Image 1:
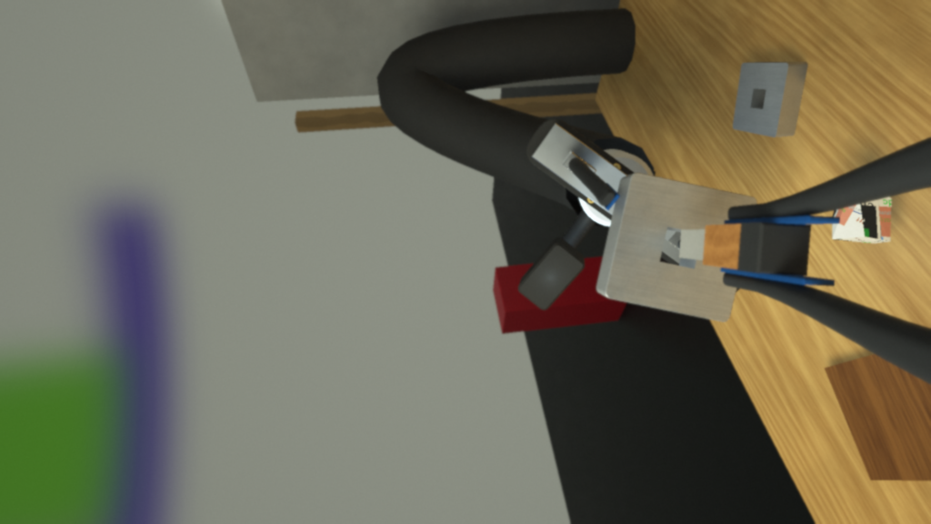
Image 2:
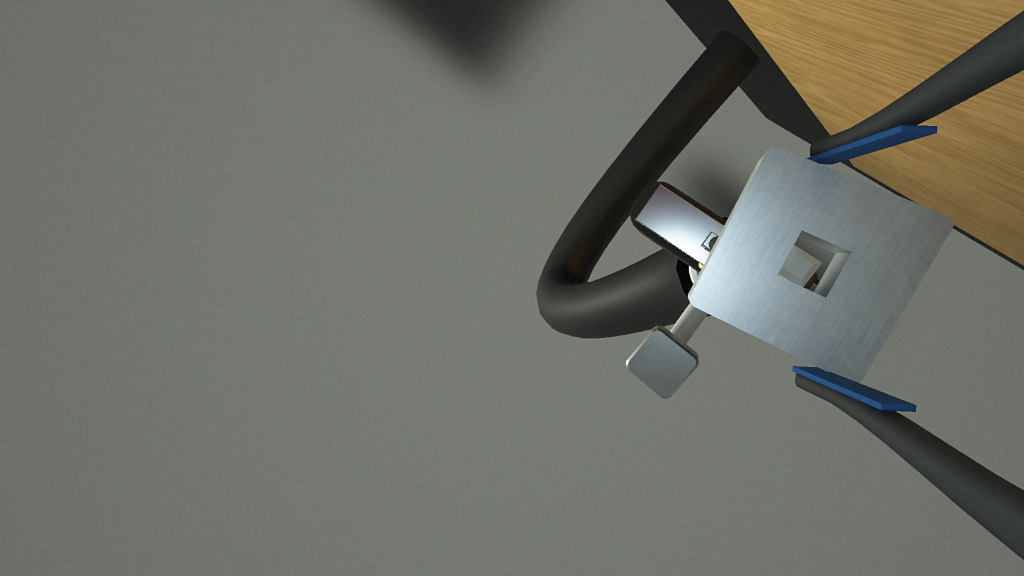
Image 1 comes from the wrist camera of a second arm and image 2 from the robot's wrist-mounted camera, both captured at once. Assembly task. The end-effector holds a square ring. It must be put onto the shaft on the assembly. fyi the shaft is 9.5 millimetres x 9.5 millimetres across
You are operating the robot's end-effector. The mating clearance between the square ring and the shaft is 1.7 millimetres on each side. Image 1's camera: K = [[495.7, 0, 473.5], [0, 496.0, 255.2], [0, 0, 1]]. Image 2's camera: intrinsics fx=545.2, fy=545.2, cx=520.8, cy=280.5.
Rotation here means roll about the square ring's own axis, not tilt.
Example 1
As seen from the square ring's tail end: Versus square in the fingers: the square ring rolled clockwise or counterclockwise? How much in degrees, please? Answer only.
24° clockwise
